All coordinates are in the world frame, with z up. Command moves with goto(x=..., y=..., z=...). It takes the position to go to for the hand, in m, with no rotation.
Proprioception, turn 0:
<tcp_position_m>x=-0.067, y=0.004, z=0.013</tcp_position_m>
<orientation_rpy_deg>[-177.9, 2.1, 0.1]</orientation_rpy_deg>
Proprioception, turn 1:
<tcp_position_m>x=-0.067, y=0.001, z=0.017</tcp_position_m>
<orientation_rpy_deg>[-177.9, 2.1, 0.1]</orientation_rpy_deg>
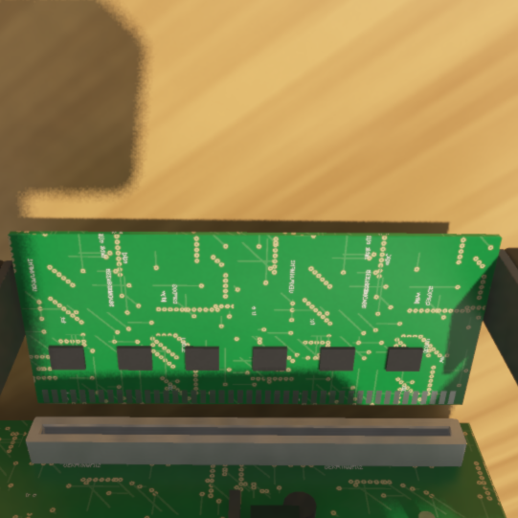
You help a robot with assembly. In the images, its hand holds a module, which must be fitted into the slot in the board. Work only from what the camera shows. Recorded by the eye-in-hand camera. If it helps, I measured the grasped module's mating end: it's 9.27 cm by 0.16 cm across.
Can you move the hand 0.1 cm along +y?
goto(x=-0.067, y=0.002, z=0.017)
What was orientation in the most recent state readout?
[-177.9, 2.1, 0.1]
